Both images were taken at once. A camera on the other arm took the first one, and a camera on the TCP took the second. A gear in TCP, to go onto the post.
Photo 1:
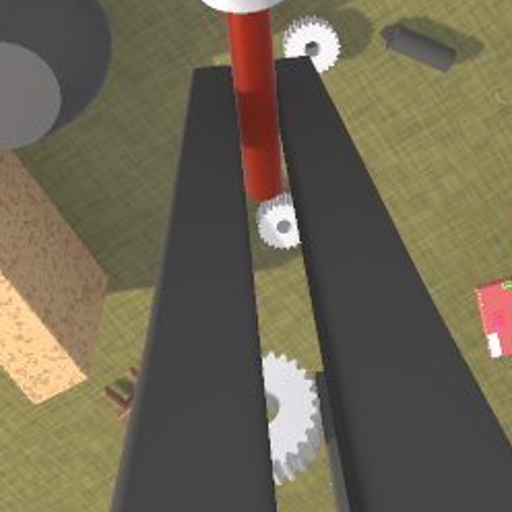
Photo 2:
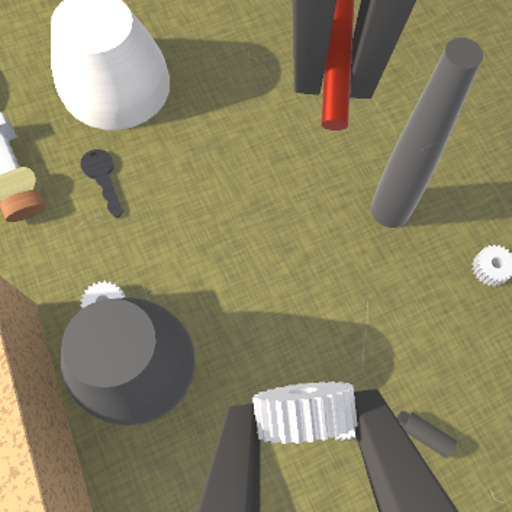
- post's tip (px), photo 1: (264, 185)
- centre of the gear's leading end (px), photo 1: (263, 407)
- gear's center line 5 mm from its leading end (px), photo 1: (269, 417)
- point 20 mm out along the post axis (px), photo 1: (271, 258)
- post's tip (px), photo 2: (334, 125)
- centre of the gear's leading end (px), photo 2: (303, 390)
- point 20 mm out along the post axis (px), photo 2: (330, 206)
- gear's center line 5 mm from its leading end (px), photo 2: (305, 412)
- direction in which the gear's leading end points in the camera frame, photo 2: [-0.11, -0.99, -0.02]
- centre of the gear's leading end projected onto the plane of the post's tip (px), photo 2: (317, 116)
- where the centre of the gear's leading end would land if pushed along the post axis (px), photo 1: (239, 207)
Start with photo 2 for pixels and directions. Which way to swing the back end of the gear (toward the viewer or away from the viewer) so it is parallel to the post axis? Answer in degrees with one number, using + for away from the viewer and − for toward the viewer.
-3.2
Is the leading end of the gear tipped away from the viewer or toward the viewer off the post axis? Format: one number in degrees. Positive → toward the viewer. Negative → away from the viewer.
3.2
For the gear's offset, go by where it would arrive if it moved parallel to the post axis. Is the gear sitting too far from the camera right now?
No
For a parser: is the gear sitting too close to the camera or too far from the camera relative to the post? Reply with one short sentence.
It is too close to the camera.
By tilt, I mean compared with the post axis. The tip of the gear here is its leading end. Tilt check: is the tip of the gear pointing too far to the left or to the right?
left
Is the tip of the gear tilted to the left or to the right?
The tip is tilted to the left.
